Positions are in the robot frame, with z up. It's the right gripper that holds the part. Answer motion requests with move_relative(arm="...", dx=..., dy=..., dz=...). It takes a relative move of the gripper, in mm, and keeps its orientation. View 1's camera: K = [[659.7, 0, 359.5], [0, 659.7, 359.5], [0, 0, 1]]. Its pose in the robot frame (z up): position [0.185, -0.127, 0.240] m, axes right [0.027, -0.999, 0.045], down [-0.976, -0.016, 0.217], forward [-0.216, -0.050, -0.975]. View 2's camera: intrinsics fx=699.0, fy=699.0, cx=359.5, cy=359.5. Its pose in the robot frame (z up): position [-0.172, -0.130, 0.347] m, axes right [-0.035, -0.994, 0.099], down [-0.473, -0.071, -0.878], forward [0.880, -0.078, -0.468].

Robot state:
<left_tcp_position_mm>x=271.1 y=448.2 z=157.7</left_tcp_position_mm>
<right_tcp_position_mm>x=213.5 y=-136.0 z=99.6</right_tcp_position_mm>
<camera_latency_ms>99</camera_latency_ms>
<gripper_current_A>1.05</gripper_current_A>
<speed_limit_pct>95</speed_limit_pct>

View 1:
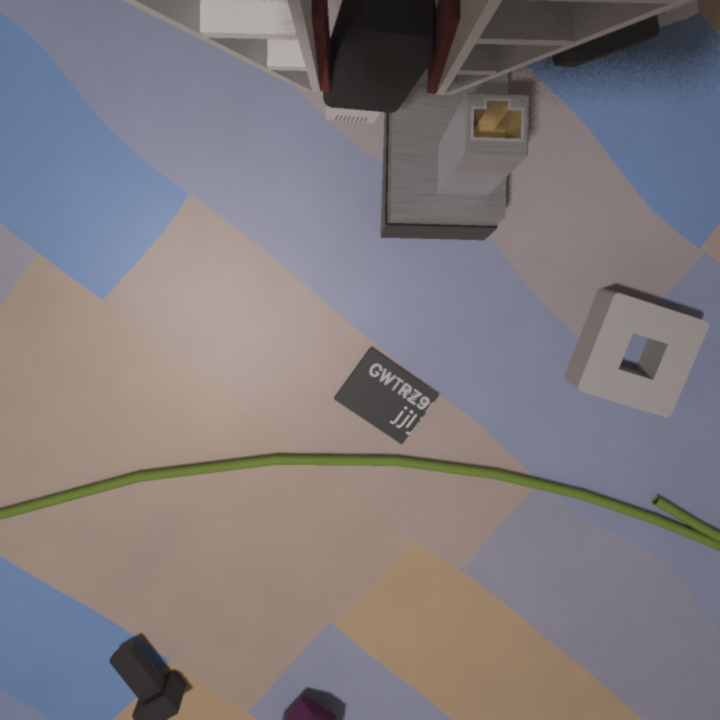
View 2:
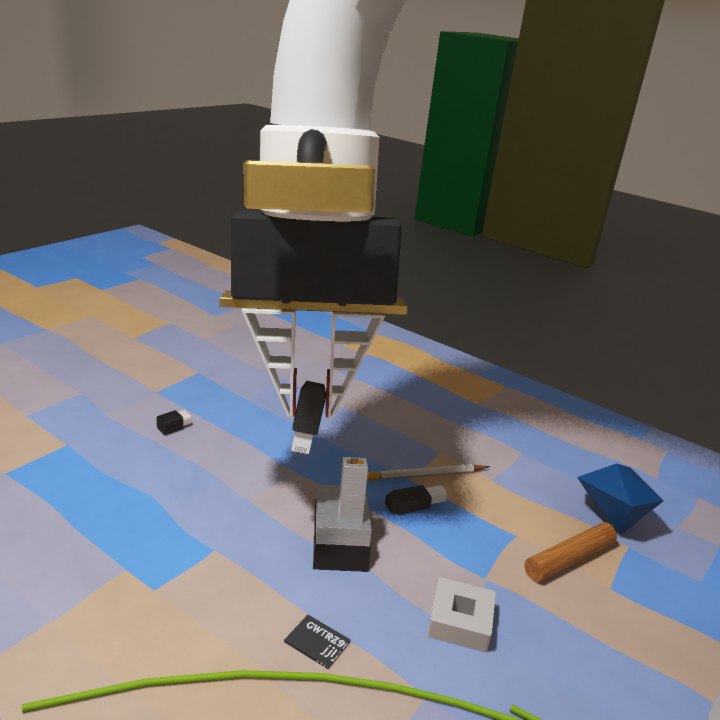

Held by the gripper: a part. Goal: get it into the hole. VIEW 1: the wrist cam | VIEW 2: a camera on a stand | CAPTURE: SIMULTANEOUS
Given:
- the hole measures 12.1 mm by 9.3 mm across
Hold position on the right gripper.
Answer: move_relative(arm="right", dx=0.0, dy=0.0, dz=0.0)
